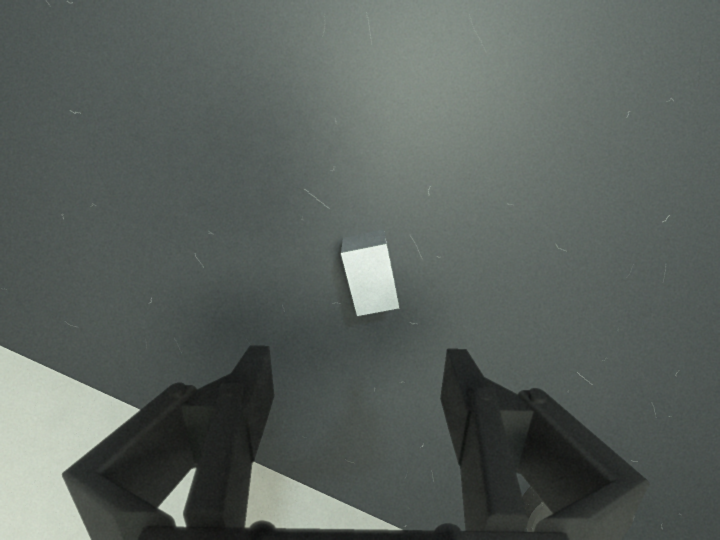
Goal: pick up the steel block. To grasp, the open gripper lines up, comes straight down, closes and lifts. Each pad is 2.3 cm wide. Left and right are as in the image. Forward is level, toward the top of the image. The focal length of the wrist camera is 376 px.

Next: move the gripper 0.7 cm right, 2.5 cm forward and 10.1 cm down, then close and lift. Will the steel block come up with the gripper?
No.
